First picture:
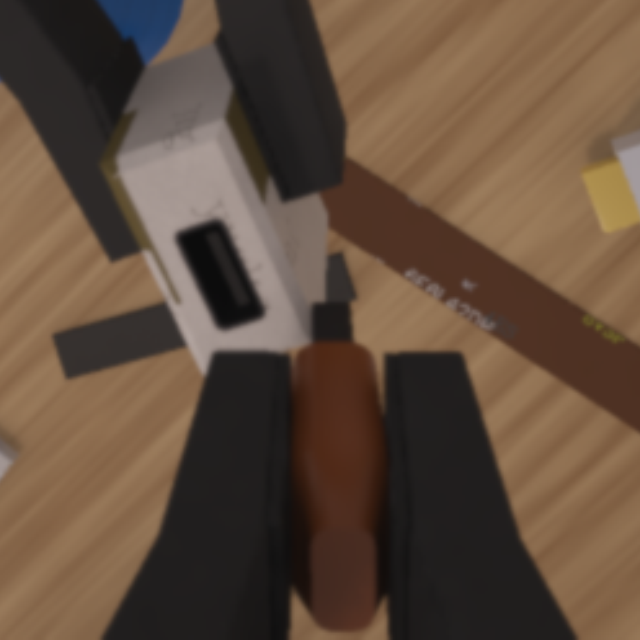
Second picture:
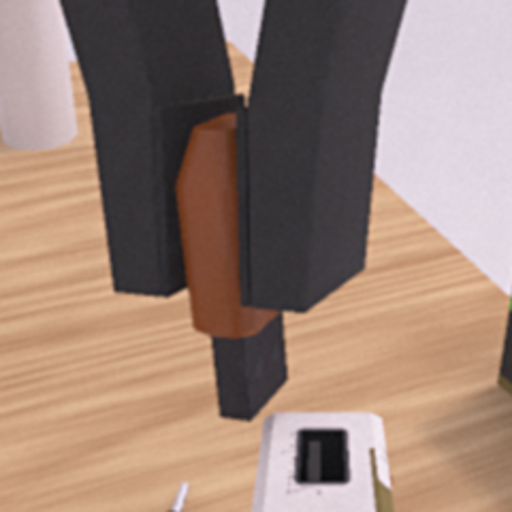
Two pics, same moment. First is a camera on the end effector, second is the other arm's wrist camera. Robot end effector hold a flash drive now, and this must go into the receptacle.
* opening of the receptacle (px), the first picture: [220, 275]
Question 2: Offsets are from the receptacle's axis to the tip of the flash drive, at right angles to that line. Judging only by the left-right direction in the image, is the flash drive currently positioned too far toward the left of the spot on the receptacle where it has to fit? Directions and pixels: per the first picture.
No
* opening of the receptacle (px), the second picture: [322, 454]
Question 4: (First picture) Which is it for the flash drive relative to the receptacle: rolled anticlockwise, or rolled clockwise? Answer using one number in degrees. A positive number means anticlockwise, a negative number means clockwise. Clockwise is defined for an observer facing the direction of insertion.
-21
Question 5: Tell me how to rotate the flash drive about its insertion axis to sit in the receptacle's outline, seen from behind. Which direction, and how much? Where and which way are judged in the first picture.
Counterclockwise, 21 degrees
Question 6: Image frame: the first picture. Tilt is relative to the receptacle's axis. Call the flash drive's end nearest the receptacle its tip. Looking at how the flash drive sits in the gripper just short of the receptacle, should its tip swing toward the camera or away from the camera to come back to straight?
Its tip should swing 4° toward the camera.
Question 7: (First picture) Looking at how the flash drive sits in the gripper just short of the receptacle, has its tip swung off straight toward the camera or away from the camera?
Its tip has swung 4° away from the camera.
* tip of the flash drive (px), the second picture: [255, 399]
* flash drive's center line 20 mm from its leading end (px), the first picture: [337, 460]
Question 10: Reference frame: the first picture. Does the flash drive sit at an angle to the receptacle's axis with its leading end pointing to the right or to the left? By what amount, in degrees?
2 degrees left
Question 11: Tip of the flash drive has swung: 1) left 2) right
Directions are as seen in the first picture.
1
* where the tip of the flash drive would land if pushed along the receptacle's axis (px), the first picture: [331, 342]
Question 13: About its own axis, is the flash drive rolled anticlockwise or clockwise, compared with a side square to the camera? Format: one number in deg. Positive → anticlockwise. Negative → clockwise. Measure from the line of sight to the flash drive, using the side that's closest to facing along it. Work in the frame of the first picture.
-2
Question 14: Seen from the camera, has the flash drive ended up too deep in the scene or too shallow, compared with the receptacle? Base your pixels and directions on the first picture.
Too deep
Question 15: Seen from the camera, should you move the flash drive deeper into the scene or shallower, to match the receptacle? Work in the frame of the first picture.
Shallower
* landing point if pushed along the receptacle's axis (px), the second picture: [255, 408]
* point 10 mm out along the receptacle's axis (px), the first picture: [210, 326]
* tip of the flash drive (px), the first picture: [331, 349]
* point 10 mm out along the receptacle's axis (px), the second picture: [322, 374]
